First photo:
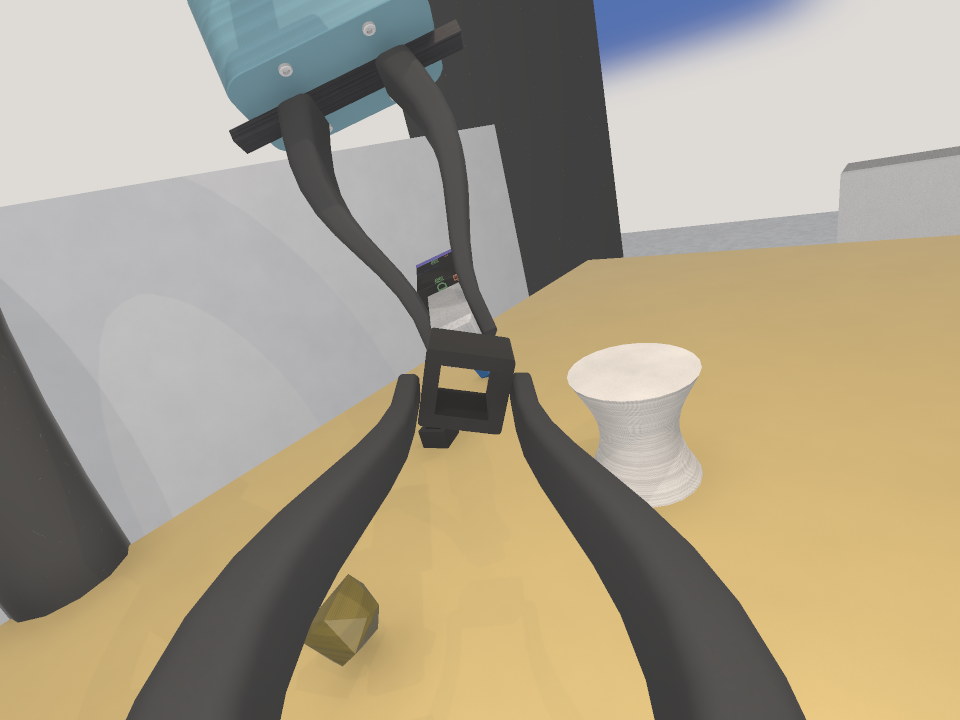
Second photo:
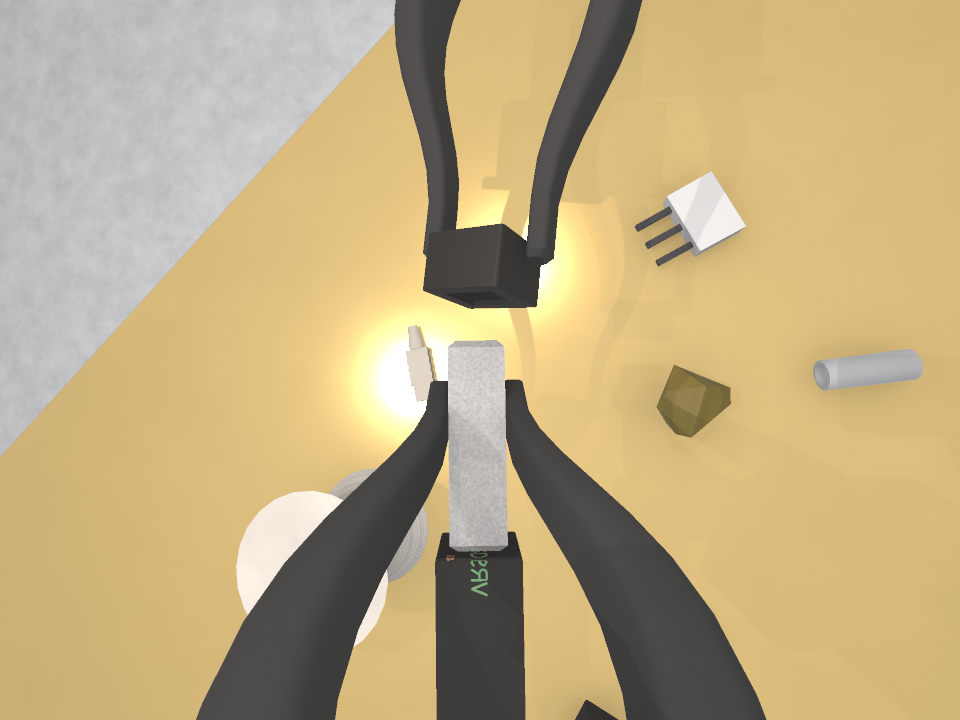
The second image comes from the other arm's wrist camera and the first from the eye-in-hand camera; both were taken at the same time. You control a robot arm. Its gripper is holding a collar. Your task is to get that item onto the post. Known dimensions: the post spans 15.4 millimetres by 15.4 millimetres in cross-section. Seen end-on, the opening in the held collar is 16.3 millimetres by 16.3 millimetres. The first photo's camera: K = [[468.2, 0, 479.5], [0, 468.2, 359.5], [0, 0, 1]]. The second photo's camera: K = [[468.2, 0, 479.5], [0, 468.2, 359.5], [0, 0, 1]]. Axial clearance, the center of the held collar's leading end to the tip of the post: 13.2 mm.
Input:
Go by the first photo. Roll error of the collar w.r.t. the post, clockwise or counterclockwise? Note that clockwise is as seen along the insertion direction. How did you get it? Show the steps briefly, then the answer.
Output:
Across its leading end, its midline runs from (426, 363) to (503, 373)
Matched to the post, that would run from (429, 382) to (501, 353)
So it's rolled about 33° clockwise
=> Clockwise
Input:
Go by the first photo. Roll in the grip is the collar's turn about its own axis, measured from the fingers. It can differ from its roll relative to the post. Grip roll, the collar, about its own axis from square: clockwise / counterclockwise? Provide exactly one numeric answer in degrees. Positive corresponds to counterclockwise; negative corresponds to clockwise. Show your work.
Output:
Across its leading end, its midline runs from (426, 363) to (503, 373)
Square in the fingers, that would run from (425, 368) to (504, 367)
So it's rolled about 9° clockwise
=> -9
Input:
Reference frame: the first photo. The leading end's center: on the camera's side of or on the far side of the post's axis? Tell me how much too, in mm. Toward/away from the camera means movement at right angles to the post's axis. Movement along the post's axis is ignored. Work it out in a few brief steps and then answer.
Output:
The first photo: leading end at (465, 368), post at (461, 343)
The second photo: leading end at (481, 299), post at (476, 342)
Let g be the gap along the axis, d the offset away from the first photo's camera, and s the offset to the right in the first photo
s ≈ -1.0 mm
In the first photo it looks 8.2 mm out along the axis: 0.33 g + 0.94 d + 0.01 s = 8.2
In the second photo it looks 12.7 mm out along the axis: 1.0 g - 0.09 d - 0.02 s = 12.7
Solving: g = 13.1 mm, d = 4.2 mm
=> Far side, 4.2 mm
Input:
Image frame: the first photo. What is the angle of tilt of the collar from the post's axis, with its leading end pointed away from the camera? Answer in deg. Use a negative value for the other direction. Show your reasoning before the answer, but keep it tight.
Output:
Leading end at (465, 368)
10 mm back along its center line: (465, 382)
If it were straight, that would be at (468, 380)
The difference has a component of 1.4 px away from the camera
At about 2.99 px/mm, that's 1.4 / 2.99 = 0.5 mm
Its tail end leans asin(0.5 / 10) = 3° that way, so its leading end points towards the camera
=> -3
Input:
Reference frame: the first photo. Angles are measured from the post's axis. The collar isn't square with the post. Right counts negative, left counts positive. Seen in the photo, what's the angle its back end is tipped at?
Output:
6°
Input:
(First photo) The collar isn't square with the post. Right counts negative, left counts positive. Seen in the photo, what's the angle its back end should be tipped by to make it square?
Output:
-6°
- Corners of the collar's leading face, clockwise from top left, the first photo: (430, 326), (510, 337), (497, 406), (421, 397)
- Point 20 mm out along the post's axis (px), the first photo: (467, 363)
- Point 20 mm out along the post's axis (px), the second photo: (475, 273)
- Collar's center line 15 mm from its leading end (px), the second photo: (486, 250)
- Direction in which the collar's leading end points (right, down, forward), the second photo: [-0.10, 0.99, -0.08]
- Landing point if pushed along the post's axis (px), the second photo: (481, 343)
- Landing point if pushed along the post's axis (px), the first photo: (461, 354)
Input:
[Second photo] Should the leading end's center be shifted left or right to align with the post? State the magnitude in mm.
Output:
Left, 1.7 mm
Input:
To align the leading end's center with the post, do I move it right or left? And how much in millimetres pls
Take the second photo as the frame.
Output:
Left, 1.7 mm
